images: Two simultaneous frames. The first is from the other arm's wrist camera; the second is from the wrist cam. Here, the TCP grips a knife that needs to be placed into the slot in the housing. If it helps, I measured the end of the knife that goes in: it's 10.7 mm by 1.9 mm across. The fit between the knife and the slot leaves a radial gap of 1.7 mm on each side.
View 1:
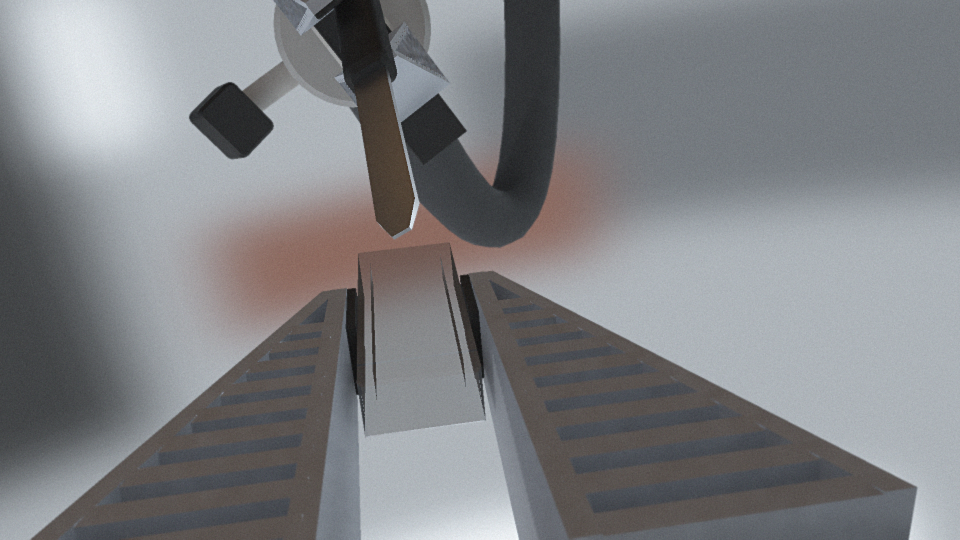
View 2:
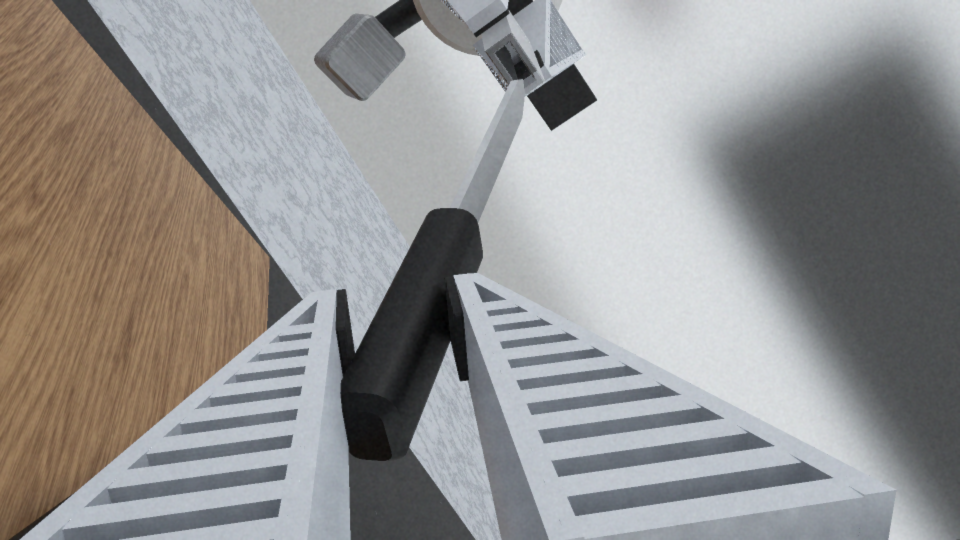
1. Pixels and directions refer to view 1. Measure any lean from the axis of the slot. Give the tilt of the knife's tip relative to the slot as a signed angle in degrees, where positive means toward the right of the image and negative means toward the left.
+3°
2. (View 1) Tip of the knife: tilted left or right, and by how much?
Right by 3°
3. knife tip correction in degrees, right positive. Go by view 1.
-3
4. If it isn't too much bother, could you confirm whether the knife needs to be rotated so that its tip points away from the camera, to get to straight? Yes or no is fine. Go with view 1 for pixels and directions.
No
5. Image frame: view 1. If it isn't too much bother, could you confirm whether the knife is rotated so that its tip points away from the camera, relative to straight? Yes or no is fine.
Yes
